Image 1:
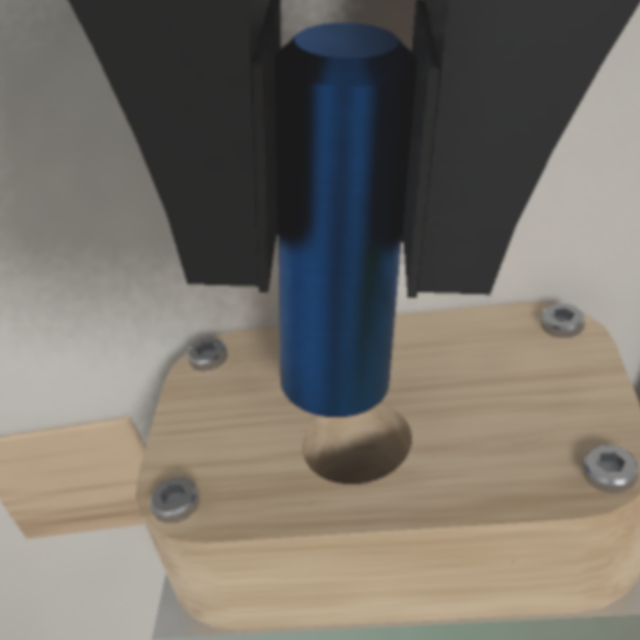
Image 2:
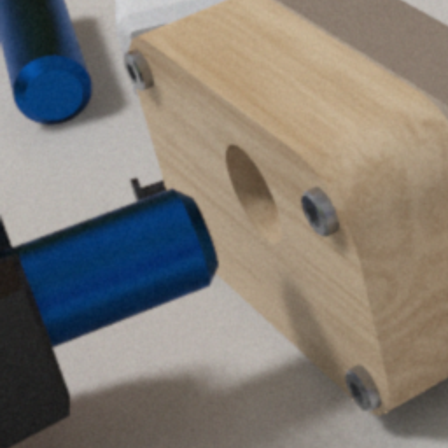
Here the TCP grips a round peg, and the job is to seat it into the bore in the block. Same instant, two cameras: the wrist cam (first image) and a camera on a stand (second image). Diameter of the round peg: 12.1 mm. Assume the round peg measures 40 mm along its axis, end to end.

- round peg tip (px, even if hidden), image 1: (334, 389)
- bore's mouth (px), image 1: (356, 441)
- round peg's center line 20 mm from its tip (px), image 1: (339, 238)
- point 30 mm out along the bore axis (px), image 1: (316, 221)
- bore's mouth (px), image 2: (253, 193)
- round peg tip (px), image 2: (204, 232)
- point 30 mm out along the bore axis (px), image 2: (13, 308)
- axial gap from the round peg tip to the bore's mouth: 7 mm
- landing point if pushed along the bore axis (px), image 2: (260, 205)
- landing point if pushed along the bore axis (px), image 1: (343, 436)

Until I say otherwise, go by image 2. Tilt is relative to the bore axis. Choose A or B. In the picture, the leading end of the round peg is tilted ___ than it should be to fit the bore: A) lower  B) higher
A

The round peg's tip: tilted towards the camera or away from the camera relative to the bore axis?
towards

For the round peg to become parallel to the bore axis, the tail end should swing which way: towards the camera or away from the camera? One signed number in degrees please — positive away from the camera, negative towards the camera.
-8

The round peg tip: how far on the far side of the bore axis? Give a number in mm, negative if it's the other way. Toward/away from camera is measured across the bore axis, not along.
-1

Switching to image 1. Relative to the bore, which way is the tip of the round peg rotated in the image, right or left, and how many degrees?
Left, 10 degrees
